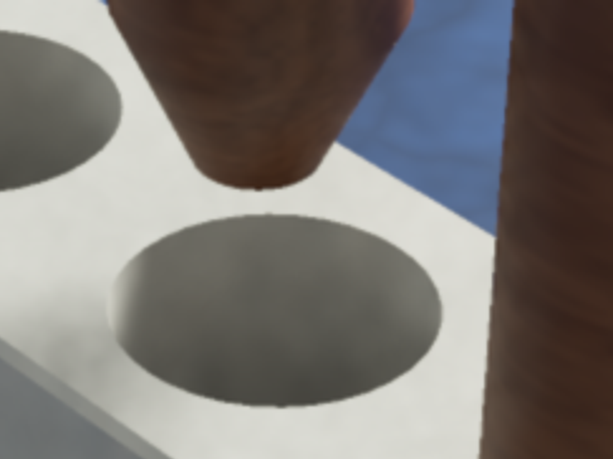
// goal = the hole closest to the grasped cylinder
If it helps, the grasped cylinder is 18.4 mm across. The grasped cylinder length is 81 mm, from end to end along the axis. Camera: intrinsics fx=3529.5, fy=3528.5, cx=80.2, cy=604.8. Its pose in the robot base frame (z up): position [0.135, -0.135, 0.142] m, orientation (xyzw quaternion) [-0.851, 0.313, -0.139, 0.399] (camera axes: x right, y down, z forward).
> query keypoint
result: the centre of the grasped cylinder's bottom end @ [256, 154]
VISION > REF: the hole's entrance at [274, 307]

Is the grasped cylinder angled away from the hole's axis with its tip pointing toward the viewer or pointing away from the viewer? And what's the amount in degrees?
0°
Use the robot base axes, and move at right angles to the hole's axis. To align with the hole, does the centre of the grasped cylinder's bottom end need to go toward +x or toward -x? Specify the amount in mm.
-x, 3.2 mm
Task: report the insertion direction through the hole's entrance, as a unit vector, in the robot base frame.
[0.00, 0.00, -1.00]
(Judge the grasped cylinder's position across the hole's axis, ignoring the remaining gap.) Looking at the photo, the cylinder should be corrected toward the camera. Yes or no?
Yes
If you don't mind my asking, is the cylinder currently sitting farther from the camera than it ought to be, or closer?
farther
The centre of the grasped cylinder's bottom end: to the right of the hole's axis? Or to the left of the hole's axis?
Left
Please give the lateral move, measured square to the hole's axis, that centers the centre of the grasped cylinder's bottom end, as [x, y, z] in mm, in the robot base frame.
[-3.2, -5.4, 0.0]
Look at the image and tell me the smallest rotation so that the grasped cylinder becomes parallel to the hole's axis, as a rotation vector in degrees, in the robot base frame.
[0, 0, 0]
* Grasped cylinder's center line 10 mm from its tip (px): [259, 12]
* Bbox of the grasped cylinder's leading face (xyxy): [190, 119, 322, 191]
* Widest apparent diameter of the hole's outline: 334 px
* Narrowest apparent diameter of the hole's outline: 193 px
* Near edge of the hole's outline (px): [272, 407]
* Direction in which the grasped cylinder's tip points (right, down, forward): [0.01, 0.77, 0.64]
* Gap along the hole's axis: 7.1 mm
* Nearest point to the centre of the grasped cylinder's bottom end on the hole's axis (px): [277, 210]
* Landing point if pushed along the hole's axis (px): [254, 250]
